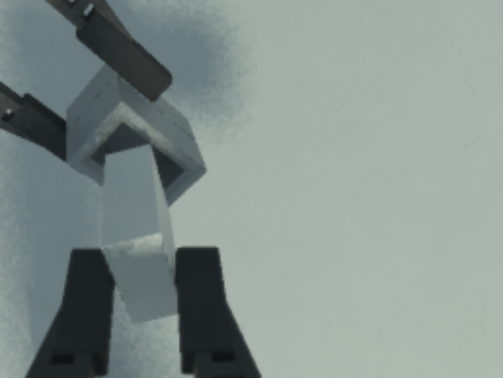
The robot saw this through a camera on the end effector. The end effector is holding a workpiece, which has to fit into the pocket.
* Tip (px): [139, 185]
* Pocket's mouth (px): [139, 167]
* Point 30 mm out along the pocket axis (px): [151, 230]
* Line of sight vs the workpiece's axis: 29°
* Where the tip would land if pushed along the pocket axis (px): [134, 163]
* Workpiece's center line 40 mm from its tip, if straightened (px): [158, 287]

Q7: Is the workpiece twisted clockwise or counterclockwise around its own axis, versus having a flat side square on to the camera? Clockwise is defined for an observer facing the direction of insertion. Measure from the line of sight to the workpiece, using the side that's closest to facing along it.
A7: Counterclockwise

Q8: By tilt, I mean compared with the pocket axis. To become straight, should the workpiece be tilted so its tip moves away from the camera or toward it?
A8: It should be tilted so its tip moves toward the camera.

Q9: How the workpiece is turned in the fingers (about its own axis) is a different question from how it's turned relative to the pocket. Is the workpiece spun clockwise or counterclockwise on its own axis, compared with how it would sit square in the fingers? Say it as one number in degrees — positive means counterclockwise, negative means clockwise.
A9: 13

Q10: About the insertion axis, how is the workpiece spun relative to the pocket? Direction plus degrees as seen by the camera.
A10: CW 33°

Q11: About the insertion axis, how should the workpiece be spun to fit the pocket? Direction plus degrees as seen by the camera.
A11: CCW 33°

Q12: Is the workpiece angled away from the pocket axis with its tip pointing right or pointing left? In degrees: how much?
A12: Right, 4°

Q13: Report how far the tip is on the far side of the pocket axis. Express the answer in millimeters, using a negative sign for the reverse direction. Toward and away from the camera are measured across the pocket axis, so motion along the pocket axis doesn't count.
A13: -1.8

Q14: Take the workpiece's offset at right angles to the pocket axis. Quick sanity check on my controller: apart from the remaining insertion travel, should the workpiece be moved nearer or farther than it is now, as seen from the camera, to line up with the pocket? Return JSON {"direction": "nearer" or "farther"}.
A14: {"direction": "farther"}
